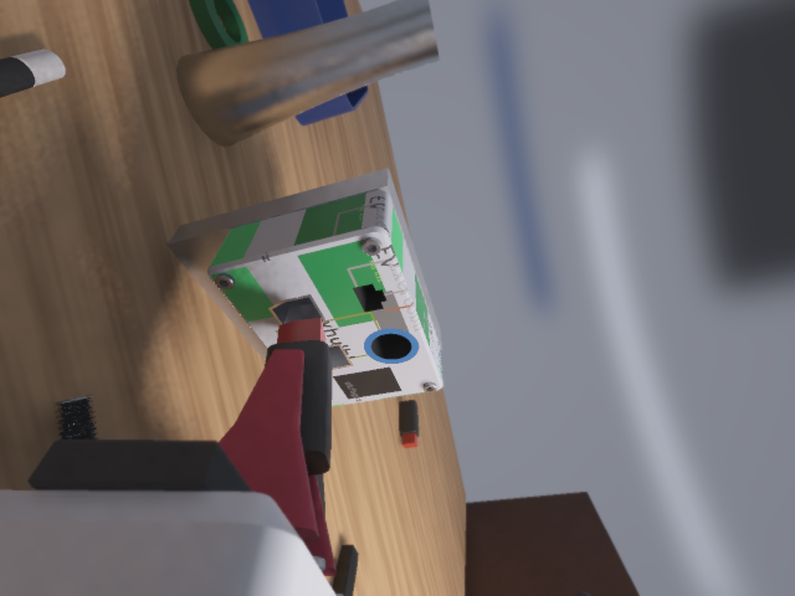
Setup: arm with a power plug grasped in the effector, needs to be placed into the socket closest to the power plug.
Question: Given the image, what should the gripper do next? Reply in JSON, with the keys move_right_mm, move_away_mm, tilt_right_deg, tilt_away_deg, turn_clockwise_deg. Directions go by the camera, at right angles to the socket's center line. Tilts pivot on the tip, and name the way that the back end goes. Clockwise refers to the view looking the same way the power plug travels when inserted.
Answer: {"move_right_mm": -3.4, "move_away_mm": -3.5, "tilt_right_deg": -7, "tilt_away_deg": 0, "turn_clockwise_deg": -15}
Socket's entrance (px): (297, 313)
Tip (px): (302, 330)
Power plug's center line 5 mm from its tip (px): (302, 341)
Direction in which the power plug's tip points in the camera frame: [-0.11, -0.71, 0.70]
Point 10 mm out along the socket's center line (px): (291, 334)
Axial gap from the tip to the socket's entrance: 4.2 mm
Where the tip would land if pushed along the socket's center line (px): (305, 322)
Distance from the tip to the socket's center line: 4.9 mm
